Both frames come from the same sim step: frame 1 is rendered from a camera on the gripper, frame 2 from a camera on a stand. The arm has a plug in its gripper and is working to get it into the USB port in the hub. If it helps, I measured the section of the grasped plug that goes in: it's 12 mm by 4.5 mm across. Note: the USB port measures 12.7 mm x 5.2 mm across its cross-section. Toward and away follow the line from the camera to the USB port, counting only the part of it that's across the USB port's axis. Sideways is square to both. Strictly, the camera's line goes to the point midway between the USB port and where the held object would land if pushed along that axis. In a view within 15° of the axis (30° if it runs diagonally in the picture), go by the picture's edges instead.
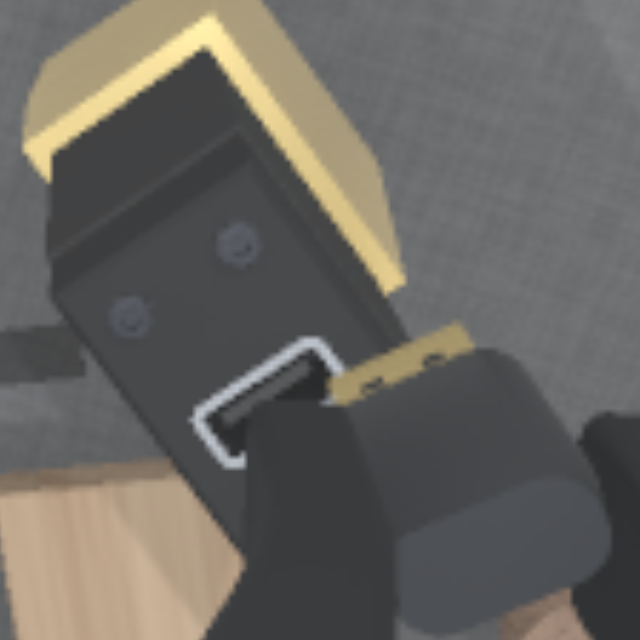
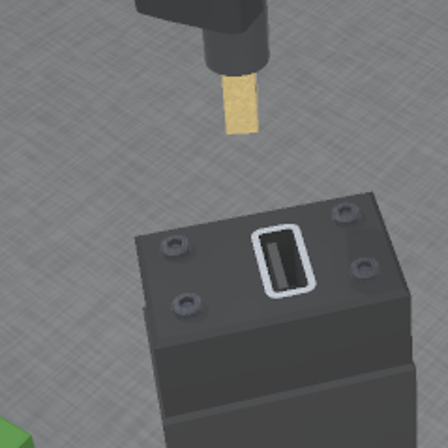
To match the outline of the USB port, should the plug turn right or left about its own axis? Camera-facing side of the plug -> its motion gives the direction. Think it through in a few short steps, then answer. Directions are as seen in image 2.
Across its tip, its midline runs from [226, 109] to [257, 107]
Matched to the USB port, that would run from [226, 110] to [257, 105]
So it's rolled about 9° left
=> right

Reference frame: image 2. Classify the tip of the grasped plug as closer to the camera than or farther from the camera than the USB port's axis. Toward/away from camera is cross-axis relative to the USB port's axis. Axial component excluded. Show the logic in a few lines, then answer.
Image 2: tip at [242, 108], USB port at [283, 260]
Image 1: tip at [403, 373], USB port at [272, 403]
Let g be the gap along the axis, d the offset away from image 2's camera, and s the offset to the right in image 2
s ≈ -3.8 mm
In image 2 it looks 22.4 mm out along the axis: 0.71 g + 0.7 d + 0.01 s = 22.4
In image 1 it looks 11.1 mm across the axis (right is positive): 0.98 d + 0.21 s = 11.1
Solving: g = 19.6 mm, d = 12.1 mm
=> farther

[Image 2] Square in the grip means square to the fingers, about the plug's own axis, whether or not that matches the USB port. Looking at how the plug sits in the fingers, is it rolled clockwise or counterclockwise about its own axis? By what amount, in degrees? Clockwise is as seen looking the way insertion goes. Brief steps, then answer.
Across its tip, its midline runs from [226, 109] to [257, 107]
Square in the fingers, that would run from [228, 104] to [256, 111]
So it's rolled about 28° counterclockwise
=> counterclockwise, 28 degrees

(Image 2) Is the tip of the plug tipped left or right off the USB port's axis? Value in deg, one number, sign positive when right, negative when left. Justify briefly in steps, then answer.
Tip at [242, 108]
10 mm back along its center line: [238, 53]
If it were straight, that would be at [236, 53]
The difference has a component of 1.5 px right
At about 7.23 px/mm, that's 1.5 / 7.23 = 0.2 mm
Its rear end leans asin(0.2 / 10) = 1° that way, so its tip points left
=> -1
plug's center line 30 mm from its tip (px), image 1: [474, 514]
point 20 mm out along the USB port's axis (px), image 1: [294, 478]
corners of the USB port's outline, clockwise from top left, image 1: [201, 418], [312, 344], [344, 388], [232, 460]
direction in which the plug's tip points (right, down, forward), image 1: [0.10, -0.19, 0.98]
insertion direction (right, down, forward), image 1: [0.11, -0.17, 0.98]
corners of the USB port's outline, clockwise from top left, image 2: [257, 234], [292, 228], [309, 286], [273, 293]
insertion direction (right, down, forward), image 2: [-0.03, 0.80, 0.60]
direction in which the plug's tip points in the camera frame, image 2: [-0.05, 0.80, 0.60]
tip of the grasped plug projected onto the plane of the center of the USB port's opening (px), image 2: [252, 207]
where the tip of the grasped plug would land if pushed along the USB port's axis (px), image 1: [370, 309]

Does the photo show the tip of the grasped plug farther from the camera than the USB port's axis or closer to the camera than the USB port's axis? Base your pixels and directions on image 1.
closer

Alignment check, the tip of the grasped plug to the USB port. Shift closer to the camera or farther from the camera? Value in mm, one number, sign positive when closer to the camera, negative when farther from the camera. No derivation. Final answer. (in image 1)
-5.3
